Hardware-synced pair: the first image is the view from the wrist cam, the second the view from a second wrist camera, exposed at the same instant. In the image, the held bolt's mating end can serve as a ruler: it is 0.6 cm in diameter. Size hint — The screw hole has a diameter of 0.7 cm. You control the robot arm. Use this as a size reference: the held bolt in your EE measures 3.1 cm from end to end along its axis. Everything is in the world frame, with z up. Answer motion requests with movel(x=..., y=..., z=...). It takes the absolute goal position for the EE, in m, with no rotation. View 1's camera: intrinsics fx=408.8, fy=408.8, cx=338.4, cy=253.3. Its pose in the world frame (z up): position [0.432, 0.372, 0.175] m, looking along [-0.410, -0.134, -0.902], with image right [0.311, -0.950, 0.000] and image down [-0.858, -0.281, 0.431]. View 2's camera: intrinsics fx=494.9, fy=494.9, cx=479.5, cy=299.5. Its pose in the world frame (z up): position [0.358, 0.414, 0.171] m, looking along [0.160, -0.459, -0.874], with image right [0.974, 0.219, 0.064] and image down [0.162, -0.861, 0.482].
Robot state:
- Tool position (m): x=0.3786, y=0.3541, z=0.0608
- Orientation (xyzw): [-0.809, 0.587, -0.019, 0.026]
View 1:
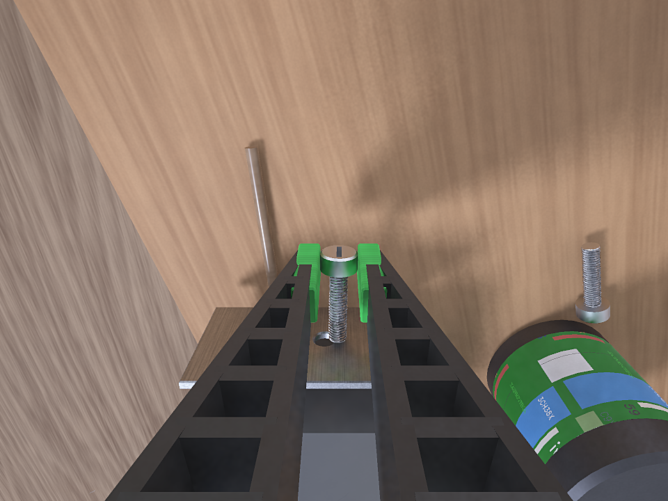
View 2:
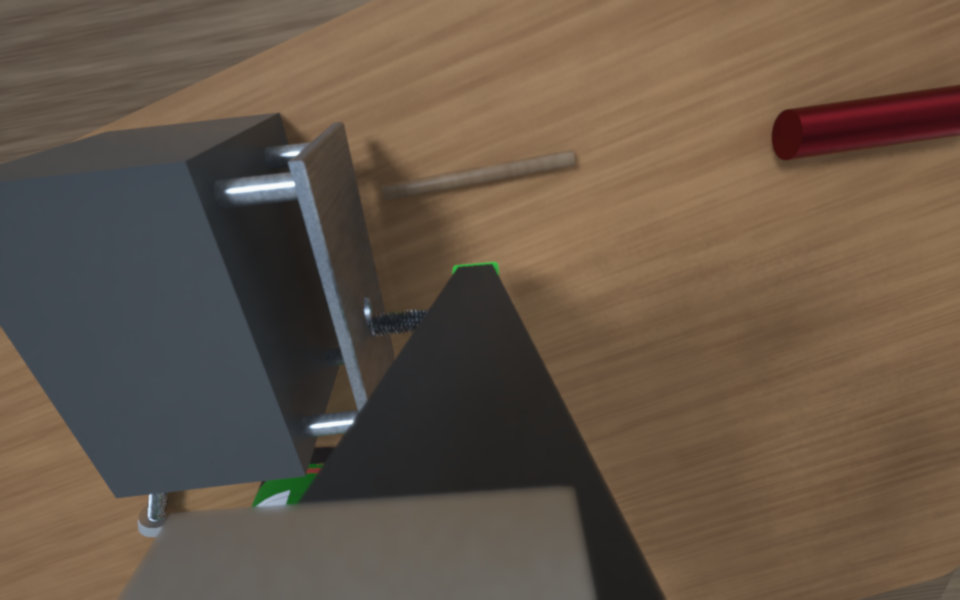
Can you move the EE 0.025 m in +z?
movel(x=0.3786, y=0.3541, z=0.0858)

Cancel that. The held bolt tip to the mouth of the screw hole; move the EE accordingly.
movel(x=0.3770, y=0.3581, z=0.0608)
